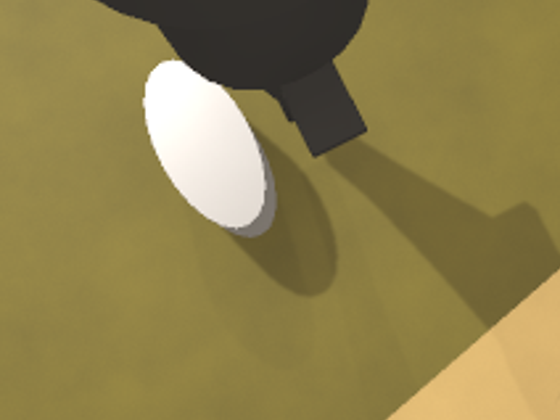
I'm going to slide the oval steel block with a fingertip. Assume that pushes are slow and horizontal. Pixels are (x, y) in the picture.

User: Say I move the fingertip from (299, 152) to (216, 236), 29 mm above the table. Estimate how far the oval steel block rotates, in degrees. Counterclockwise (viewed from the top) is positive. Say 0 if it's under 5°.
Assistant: -41
